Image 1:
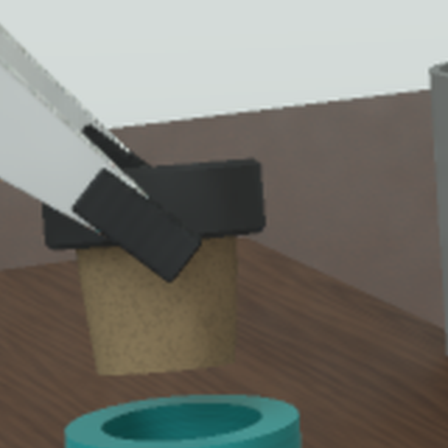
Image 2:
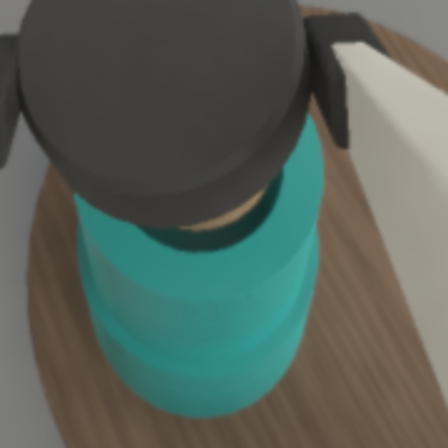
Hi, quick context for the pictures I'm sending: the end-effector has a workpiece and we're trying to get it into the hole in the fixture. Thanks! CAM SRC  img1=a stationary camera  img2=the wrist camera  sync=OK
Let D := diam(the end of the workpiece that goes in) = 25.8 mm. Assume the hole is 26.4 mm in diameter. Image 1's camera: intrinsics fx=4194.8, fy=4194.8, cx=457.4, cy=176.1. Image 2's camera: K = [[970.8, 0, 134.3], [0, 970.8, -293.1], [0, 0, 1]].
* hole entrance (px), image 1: [181, 421]
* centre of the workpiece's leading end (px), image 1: [166, 368]
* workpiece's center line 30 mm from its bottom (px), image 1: [151, 184]
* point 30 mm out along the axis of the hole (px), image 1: [168, 241]
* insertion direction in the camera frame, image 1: [0.06, 0.98, 0.17]
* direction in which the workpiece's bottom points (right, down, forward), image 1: [0.08, 1.00, 0.01]
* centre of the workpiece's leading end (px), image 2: [198, 145]
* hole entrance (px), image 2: [196, 158]
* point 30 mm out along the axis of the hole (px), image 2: [196, 65]
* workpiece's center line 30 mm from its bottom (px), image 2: [158, 47]
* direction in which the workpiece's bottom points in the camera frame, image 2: [0.21, 0.71, 0.67]
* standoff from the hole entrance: 9 mm
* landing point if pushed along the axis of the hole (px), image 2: [198, 170]
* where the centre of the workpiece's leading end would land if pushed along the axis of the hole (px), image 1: [170, 422]
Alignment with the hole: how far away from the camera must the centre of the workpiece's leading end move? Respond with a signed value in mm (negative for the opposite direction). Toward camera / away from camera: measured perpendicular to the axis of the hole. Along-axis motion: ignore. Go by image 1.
0
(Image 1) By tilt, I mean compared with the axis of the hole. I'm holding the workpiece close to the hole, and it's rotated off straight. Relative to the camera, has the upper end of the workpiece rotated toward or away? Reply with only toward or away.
away
